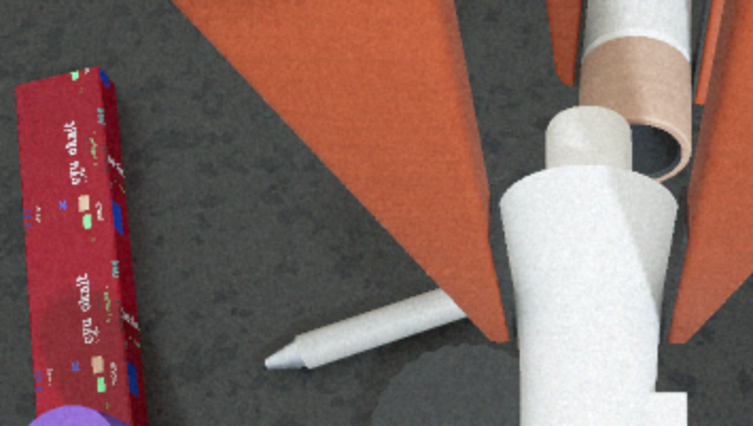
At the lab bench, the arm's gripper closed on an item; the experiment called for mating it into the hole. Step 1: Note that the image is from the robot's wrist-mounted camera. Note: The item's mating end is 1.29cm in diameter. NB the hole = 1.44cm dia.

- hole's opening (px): (634, 154)
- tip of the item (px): (589, 130)
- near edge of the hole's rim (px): (635, 126)
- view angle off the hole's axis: 55.4 deg
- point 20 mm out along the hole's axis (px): (632, 264)
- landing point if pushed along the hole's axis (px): (589, 110)
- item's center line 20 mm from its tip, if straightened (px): (585, 248)
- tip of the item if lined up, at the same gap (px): (633, 173)
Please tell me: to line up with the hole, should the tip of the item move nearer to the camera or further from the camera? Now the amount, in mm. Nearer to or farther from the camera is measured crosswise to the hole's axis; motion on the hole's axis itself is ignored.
further, 11 mm
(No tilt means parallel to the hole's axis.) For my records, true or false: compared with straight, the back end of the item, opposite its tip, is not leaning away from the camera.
False
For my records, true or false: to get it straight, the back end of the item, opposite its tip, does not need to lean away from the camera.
True
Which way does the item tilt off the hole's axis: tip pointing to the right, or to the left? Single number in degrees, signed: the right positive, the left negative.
-1.5
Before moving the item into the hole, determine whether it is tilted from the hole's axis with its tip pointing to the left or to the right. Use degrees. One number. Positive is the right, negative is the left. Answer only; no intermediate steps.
-1.5
